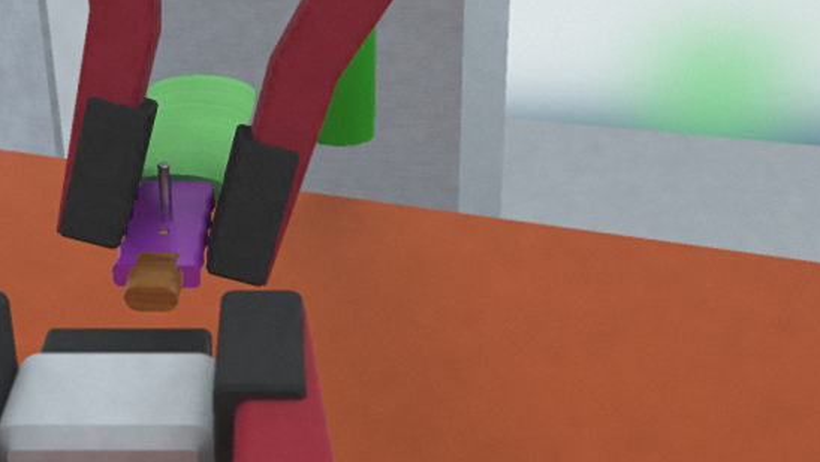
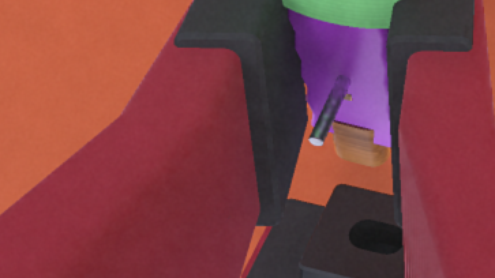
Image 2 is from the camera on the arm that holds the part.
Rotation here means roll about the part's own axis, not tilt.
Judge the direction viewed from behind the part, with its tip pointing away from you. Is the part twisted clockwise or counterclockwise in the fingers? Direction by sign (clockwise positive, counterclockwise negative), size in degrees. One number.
15

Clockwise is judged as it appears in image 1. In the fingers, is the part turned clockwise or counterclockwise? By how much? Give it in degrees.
15° counterclockwise

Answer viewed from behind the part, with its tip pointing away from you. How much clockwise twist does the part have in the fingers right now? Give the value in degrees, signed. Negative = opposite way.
15
